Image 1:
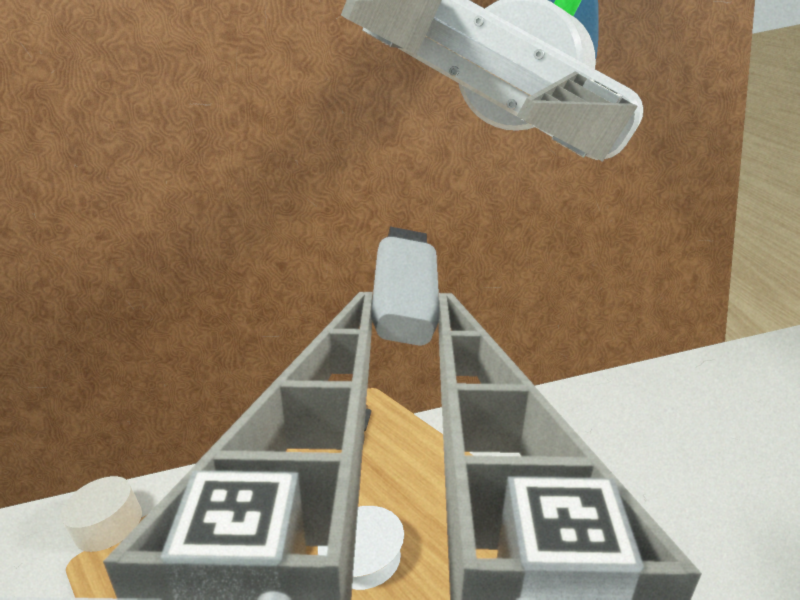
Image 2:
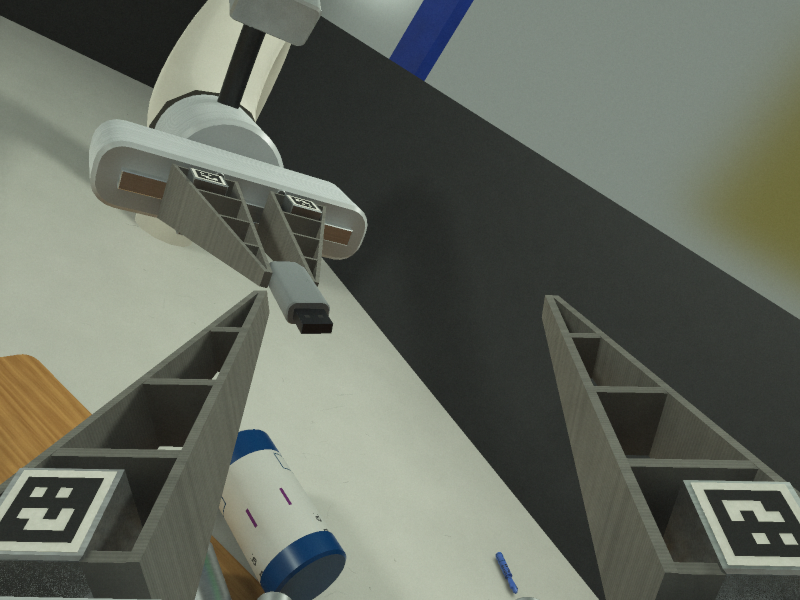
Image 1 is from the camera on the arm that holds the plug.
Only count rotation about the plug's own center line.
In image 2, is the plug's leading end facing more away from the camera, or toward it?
Toward
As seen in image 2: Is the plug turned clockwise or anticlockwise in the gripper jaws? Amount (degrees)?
Anticlockwise, 11 degrees
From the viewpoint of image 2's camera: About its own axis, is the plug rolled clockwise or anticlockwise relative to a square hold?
Anticlockwise
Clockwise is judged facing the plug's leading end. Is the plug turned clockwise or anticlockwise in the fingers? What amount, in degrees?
Anticlockwise, 11 degrees
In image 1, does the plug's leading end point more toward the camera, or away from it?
Away
